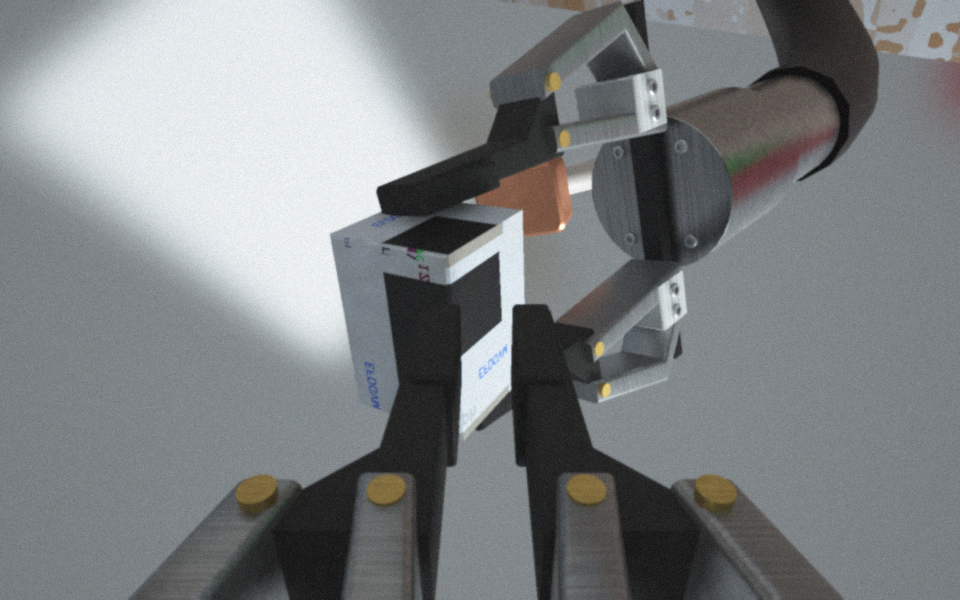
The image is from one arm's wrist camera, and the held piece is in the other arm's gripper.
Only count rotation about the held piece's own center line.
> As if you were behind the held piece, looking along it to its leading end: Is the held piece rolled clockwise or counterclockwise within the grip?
Counterclockwise
